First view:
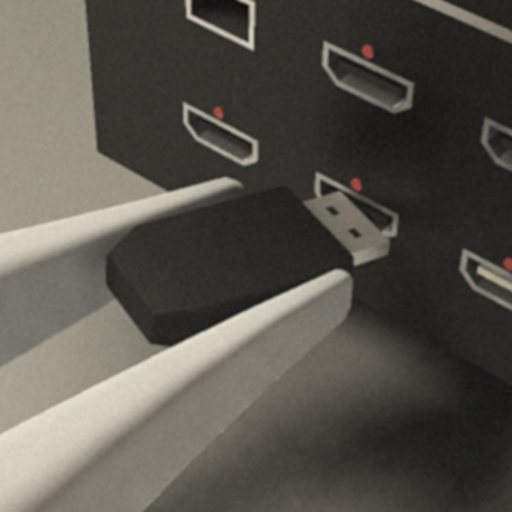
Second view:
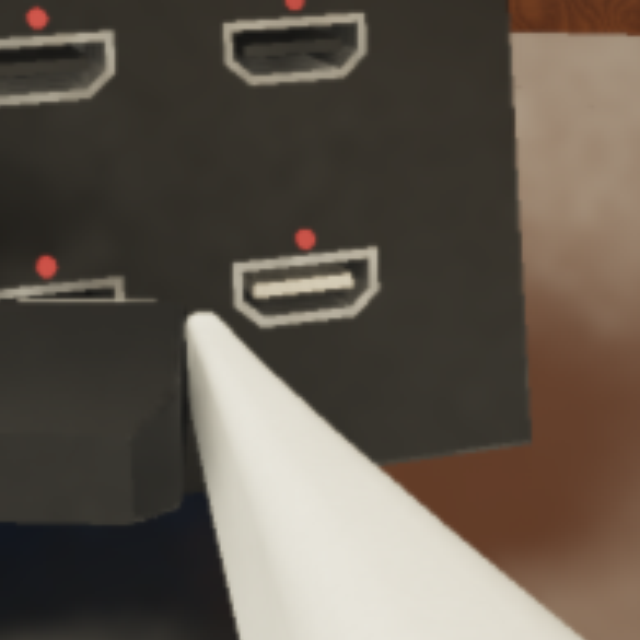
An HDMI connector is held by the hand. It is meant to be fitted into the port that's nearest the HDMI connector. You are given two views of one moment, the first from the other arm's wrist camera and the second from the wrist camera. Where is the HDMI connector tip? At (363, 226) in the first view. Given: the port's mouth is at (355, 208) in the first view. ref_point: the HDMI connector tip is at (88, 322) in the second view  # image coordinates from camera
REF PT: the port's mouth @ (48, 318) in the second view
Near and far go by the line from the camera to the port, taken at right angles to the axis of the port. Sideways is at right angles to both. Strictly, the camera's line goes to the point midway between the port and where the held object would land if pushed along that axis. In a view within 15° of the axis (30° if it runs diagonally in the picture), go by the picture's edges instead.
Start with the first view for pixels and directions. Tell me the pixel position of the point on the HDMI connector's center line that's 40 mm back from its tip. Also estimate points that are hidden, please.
(134, 296)
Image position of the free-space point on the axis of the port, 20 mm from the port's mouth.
(277, 275)
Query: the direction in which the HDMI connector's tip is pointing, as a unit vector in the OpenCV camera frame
[0.80, -0.24, 0.54]
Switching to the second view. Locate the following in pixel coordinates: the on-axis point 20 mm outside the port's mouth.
(98, 401)
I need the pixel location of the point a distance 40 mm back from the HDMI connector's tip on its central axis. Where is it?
(33, 473)
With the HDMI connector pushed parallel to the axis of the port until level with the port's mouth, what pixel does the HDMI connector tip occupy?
(82, 312)
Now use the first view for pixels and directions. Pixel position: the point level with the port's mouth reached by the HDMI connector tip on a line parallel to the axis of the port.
(373, 217)
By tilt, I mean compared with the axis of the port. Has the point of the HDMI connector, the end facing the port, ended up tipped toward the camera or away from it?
Toward the camera
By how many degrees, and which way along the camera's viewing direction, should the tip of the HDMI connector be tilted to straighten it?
5° away from the camera
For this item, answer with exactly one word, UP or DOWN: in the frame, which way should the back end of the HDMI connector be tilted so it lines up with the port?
DOWN
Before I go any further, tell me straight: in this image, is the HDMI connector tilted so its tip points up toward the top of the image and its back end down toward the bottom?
No
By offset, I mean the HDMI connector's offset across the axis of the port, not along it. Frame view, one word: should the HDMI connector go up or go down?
up
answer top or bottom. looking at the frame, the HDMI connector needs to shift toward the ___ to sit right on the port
top
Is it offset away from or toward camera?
Toward
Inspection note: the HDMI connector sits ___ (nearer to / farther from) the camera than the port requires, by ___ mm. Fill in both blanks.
Nearer to, 2 mm
